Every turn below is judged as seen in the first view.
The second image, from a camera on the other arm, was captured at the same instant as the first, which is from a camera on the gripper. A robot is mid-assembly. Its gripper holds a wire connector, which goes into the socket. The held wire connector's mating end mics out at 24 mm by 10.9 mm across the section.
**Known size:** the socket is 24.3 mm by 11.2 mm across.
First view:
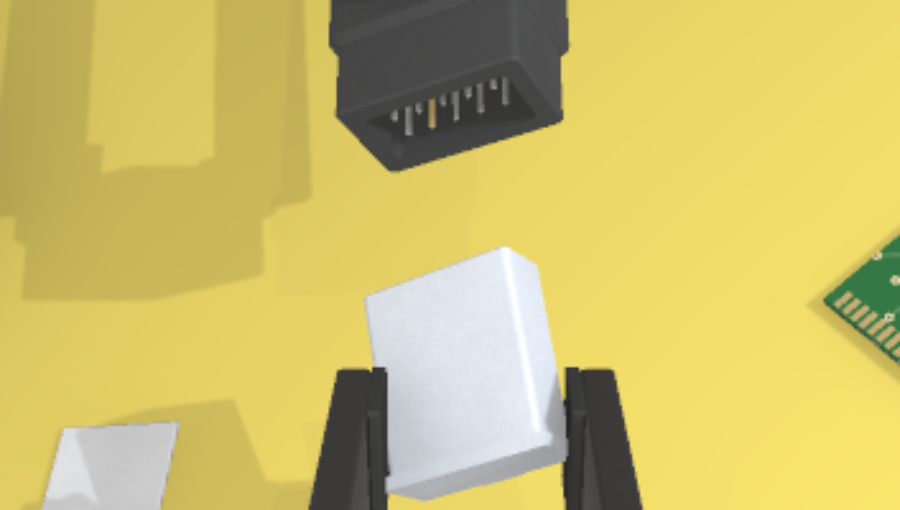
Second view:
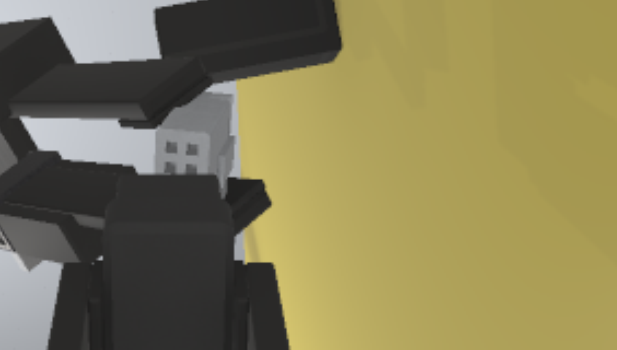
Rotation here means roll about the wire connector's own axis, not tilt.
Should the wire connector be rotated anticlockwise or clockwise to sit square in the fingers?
clockwise
